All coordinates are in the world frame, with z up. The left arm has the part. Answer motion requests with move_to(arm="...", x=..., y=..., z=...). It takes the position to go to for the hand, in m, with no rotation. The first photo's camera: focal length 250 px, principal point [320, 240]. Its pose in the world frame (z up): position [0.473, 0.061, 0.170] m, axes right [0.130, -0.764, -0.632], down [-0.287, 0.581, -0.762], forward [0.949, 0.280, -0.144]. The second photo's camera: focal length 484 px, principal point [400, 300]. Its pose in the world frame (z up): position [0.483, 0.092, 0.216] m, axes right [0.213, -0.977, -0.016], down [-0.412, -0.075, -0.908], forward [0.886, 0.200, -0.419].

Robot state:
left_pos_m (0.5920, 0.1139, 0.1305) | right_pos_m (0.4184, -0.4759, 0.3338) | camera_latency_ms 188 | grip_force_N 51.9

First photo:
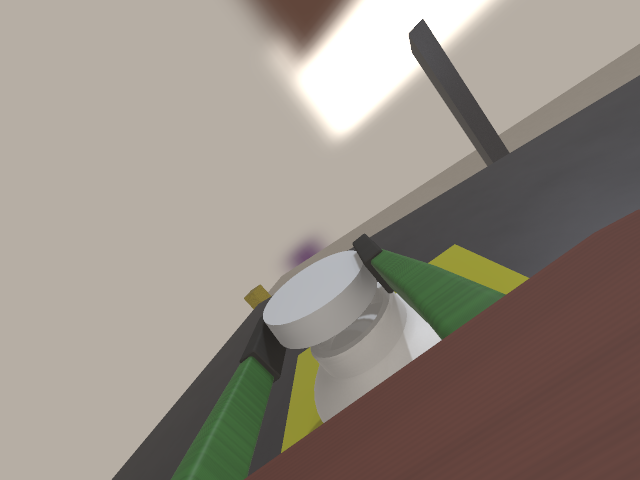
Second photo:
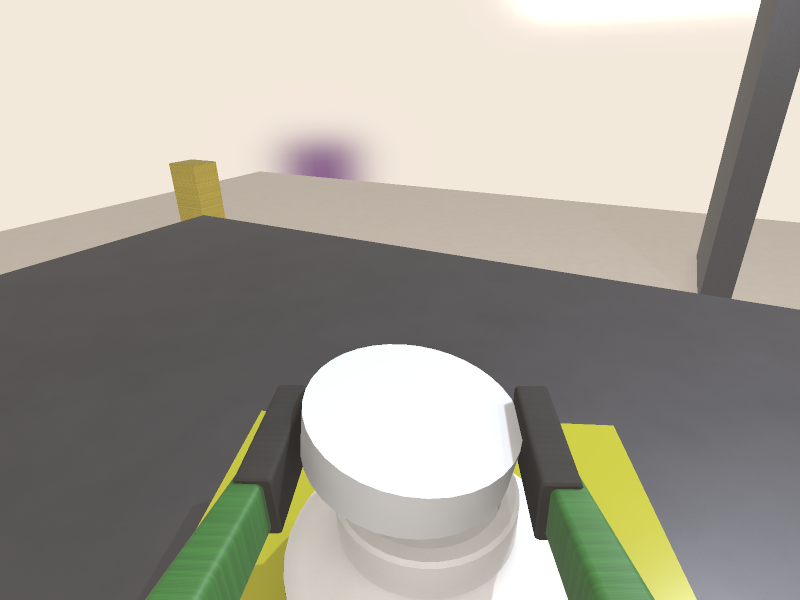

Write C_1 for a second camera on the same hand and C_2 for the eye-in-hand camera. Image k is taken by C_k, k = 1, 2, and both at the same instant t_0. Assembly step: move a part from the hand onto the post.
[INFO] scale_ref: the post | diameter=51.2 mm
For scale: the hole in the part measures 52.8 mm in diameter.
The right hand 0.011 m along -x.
move_to(arm="right", x=0.4074, y=-0.4759, z=0.3338)
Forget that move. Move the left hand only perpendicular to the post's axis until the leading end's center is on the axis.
move_to(arm="left", x=0.5907, y=0.1081, z=0.1305)
